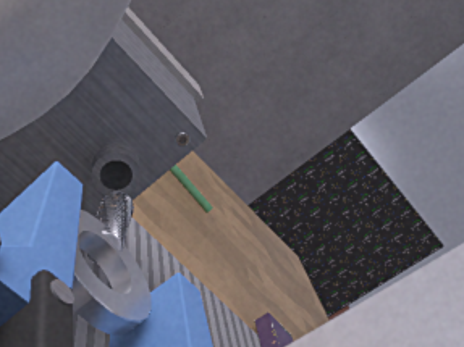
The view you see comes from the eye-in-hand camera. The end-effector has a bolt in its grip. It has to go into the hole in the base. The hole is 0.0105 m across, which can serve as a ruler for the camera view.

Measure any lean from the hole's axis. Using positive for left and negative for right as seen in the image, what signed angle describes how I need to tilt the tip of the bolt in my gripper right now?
7°
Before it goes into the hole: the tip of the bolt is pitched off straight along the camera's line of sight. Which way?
Away from the lens
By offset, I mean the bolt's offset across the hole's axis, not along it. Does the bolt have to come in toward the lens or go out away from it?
in
